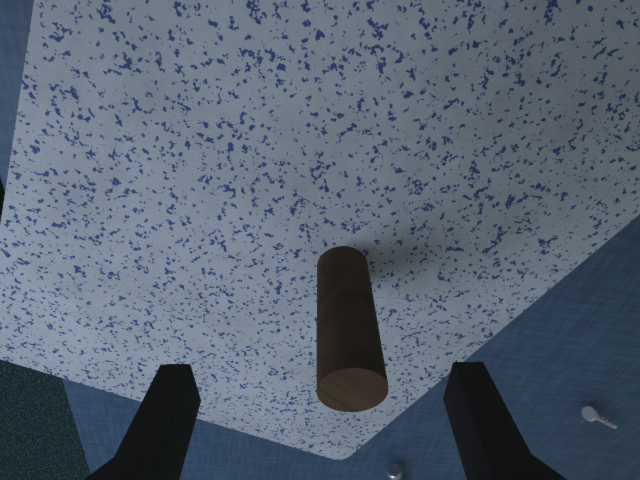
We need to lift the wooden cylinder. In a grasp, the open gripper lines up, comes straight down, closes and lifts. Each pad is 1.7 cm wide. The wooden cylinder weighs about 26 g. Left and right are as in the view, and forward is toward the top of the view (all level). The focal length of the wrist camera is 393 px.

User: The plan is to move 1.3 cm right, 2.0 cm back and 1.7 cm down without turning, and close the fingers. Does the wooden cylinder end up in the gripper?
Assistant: No.

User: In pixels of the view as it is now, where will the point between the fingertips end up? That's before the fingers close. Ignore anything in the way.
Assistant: [358, 377]
